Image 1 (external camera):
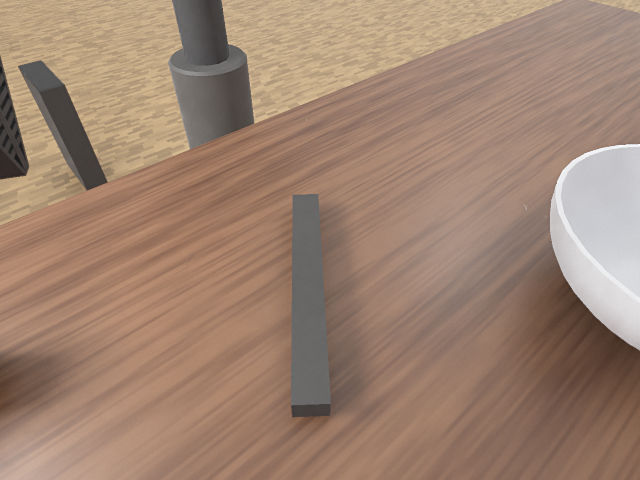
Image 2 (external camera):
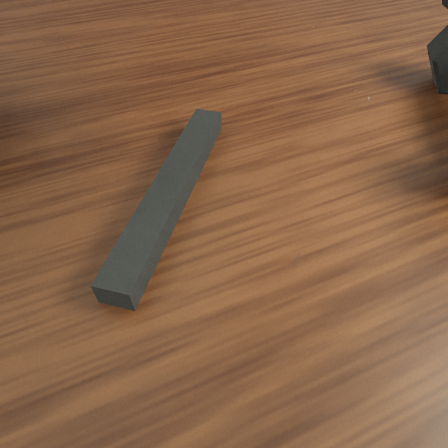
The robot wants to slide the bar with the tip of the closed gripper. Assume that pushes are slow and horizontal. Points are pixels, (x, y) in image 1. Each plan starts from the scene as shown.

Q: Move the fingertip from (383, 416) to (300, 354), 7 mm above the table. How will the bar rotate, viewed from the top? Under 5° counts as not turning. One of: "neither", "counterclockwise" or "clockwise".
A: clockwise

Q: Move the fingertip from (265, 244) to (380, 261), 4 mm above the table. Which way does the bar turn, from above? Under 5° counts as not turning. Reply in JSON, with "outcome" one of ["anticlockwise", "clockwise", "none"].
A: {"outcome": "clockwise"}

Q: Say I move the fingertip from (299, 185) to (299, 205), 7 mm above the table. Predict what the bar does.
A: It slides along with almost no turn.

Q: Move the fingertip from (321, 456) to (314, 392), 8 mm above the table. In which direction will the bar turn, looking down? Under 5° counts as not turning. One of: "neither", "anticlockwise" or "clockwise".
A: neither

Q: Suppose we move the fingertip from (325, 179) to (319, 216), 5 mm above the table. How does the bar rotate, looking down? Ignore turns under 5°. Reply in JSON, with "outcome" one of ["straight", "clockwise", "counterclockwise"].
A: {"outcome": "straight"}

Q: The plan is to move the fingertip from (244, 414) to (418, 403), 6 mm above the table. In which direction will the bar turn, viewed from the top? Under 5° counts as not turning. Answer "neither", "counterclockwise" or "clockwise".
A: counterclockwise

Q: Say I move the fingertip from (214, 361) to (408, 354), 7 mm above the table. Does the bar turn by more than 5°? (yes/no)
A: yes

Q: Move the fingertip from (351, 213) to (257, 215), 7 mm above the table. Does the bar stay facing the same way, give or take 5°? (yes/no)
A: no

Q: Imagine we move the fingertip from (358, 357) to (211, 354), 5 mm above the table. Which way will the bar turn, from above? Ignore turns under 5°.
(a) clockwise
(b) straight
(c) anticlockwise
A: a

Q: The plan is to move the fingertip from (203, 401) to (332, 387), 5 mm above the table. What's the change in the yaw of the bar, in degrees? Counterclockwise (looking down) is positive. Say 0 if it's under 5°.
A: 15

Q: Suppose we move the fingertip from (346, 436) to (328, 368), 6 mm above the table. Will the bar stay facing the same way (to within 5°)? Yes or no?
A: Yes

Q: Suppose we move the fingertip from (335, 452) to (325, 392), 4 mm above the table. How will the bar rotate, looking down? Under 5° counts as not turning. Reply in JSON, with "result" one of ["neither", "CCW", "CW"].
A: {"result": "neither"}
